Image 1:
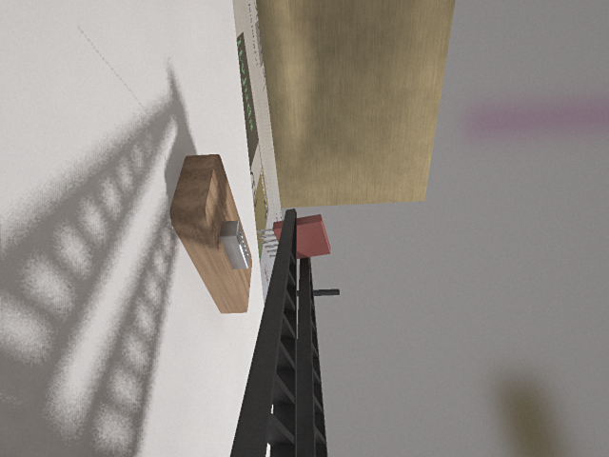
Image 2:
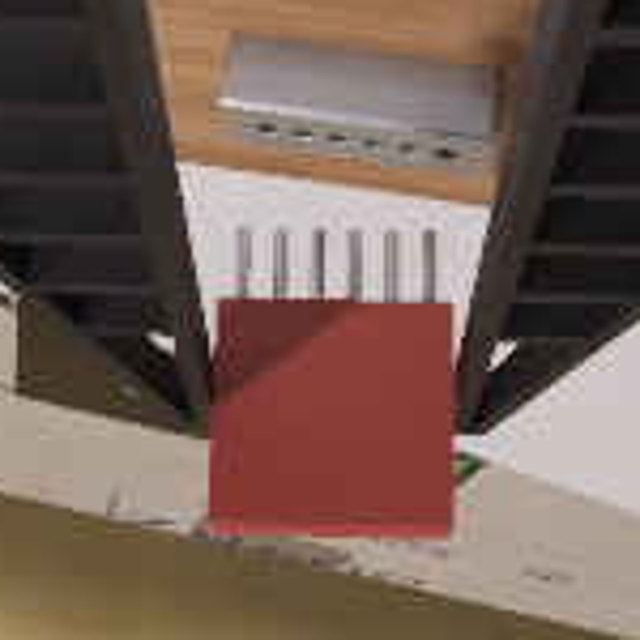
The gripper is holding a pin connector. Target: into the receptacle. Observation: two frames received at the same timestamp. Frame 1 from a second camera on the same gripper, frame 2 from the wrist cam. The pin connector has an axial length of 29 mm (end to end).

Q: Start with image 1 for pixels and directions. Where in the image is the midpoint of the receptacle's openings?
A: (243, 245)

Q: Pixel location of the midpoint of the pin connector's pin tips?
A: (264, 244)

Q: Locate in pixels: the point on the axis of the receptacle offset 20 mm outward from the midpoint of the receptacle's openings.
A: (287, 243)

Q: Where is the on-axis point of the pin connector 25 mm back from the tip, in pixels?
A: (317, 236)

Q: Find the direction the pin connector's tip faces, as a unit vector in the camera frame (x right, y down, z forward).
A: [-0.97, 0.16, 0.17]

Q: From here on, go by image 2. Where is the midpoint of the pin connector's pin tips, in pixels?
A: (336, 231)

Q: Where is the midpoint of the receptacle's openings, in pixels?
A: (355, 142)

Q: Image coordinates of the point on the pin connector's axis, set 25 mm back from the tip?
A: (331, 487)

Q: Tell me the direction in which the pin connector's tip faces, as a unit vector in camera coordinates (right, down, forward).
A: [0.02, -0.96, 0.27]

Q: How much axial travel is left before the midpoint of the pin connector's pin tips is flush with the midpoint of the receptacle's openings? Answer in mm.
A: 9.3 mm

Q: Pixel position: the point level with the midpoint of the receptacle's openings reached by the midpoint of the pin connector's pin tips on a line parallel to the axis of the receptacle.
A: (355, 142)

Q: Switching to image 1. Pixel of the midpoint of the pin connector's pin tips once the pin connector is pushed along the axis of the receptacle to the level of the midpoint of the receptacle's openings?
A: (243, 245)

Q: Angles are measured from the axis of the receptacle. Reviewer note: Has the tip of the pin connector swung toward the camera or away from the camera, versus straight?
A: The tip has swung 7.7° away from the camera.

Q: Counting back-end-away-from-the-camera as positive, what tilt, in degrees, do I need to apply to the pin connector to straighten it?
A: 7.7 degrees

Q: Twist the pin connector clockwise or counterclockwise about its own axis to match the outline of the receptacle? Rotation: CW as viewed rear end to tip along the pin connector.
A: Counterclockwise

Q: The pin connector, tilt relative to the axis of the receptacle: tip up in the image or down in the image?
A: Down

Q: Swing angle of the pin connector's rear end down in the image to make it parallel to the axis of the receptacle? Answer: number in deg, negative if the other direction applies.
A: 6.3

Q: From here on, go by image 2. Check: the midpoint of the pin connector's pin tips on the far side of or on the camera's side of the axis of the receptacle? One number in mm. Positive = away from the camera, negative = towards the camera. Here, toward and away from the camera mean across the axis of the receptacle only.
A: 0.0

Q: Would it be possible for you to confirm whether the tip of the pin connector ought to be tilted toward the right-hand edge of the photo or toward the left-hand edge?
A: It ought to be tilted toward the right-hand edge.

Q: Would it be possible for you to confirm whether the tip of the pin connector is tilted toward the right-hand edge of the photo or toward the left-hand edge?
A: It is tilted toward the left-hand edge.

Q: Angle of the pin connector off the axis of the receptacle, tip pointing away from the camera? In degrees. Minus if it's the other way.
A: 1.0
